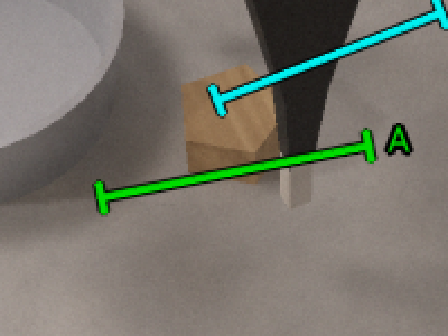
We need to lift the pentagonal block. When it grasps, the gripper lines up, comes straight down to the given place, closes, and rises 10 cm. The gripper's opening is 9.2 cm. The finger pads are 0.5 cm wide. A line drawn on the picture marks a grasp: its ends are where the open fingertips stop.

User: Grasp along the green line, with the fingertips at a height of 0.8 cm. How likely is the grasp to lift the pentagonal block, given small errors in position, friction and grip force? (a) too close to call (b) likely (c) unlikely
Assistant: c
